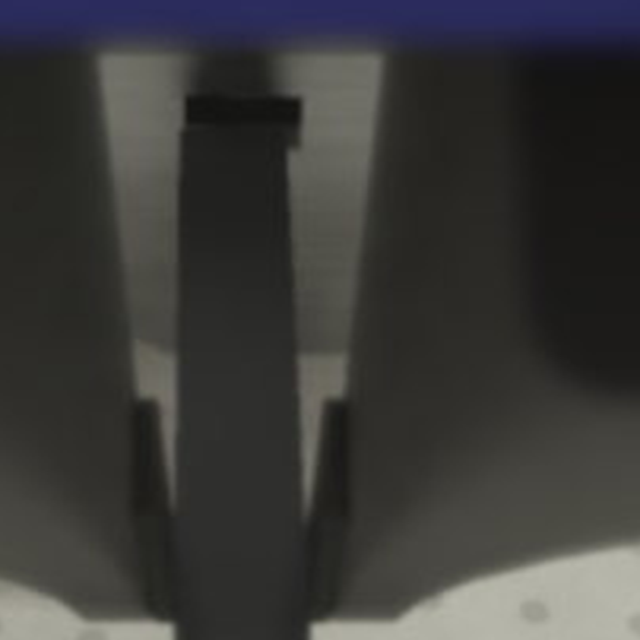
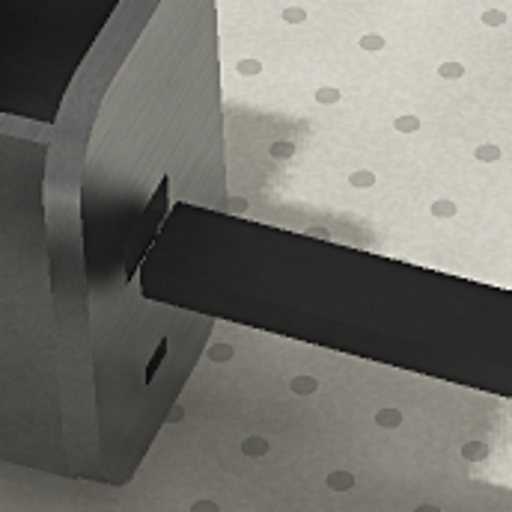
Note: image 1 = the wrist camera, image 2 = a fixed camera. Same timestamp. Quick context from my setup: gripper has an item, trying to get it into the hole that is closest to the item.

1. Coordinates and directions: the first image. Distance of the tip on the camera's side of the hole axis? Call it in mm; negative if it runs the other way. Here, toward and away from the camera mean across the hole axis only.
-1.6
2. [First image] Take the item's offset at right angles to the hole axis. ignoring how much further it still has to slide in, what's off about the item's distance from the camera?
it's too far
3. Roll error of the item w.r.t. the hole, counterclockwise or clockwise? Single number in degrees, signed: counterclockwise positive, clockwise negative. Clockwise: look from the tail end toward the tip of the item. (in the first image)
1
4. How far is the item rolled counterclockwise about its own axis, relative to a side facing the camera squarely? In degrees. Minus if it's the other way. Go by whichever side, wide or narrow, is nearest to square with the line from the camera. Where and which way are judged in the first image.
-1
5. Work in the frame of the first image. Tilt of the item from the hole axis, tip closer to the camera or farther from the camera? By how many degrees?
3 degrees closer
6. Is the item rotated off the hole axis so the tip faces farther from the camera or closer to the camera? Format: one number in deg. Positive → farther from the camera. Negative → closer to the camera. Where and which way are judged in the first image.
-3
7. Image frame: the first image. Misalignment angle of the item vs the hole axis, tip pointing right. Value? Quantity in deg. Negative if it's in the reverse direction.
-1
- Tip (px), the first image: (232, 146)
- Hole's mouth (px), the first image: (242, 123)
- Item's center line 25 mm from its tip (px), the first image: (236, 329)
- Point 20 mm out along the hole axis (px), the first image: (242, 256)
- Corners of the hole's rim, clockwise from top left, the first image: (182, 96), (302, 98), (299, 149), (183, 147)
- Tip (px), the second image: (157, 248)
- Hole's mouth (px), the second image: (147, 228)
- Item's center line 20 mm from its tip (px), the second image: (337, 297)
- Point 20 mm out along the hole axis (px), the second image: (325, 272)
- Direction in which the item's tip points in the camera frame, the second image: [-0.94, -0.22, 0.28]
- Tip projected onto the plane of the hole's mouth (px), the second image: (144, 244)
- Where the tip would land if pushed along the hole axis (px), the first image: (232, 137)
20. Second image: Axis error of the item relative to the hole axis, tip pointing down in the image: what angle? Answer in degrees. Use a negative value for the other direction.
-1
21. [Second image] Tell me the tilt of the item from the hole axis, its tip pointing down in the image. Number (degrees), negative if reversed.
-1
